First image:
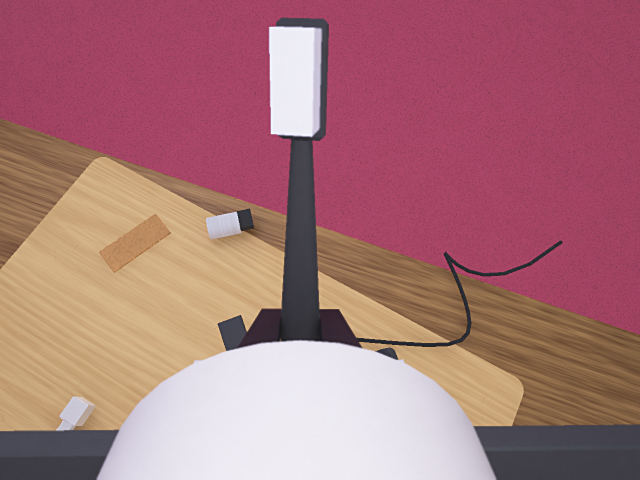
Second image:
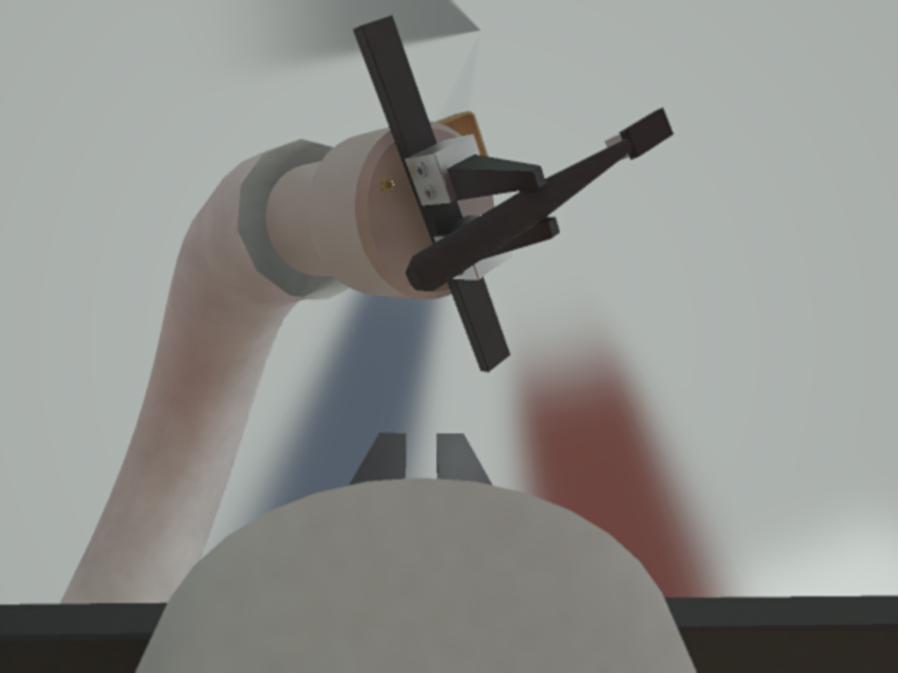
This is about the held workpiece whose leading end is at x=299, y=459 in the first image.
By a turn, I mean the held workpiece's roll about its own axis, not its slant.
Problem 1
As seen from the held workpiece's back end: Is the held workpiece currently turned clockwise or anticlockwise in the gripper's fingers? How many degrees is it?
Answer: Clockwise, 12°

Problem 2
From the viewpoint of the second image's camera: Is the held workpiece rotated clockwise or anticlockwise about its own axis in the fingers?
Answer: Anticlockwise

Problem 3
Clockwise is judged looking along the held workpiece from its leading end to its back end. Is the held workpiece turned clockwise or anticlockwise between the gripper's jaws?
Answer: Anticlockwise

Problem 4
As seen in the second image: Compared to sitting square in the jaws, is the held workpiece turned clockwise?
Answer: No
